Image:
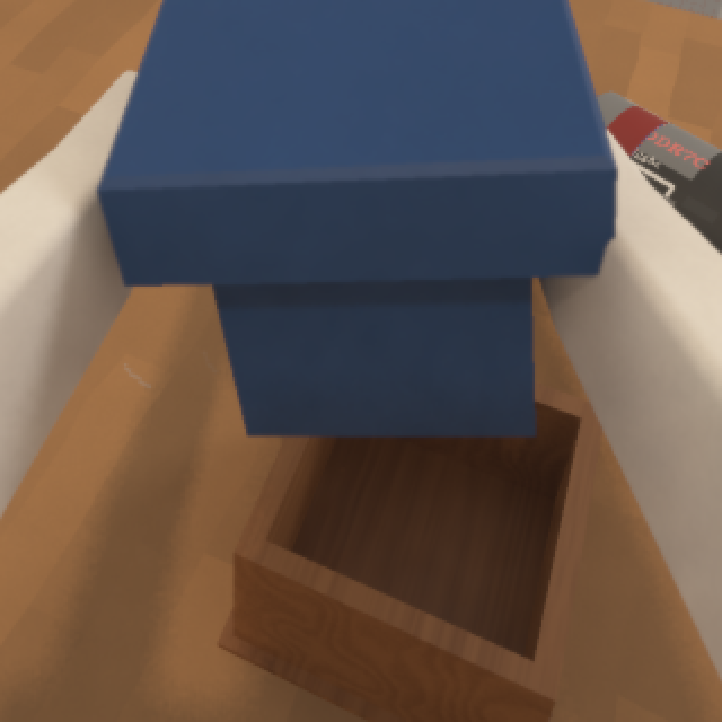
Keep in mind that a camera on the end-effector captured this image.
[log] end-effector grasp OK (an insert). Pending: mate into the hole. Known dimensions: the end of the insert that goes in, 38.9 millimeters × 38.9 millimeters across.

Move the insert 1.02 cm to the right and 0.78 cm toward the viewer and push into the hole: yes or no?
No. Tilt the insert's top 10° to the right, pivoting on its bottom. Turn it 18° clockwise, as seen from its top. Then make that move, and push it straight in.
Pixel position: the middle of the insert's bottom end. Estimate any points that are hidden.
(387, 322)
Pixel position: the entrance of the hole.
(431, 475)
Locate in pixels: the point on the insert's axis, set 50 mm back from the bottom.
(354, 51)
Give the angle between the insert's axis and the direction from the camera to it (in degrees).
41°
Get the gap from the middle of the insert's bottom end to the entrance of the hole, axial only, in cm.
2.40 cm
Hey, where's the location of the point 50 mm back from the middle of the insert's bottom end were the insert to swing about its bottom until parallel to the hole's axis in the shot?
(420, 66)
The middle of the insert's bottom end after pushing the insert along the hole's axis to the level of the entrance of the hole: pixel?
(375, 416)
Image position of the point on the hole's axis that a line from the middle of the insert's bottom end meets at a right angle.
(449, 382)
